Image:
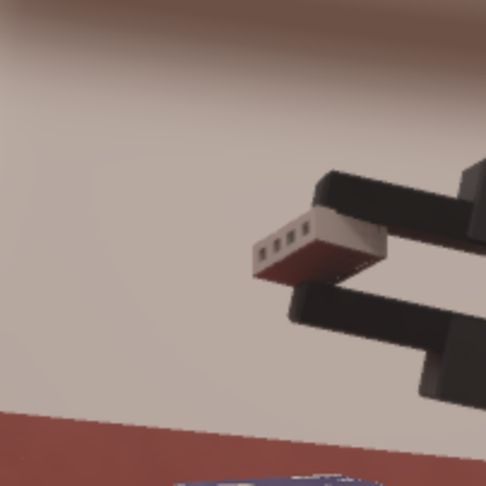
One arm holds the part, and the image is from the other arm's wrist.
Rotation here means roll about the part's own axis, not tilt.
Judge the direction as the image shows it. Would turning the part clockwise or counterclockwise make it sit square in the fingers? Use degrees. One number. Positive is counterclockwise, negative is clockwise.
-23
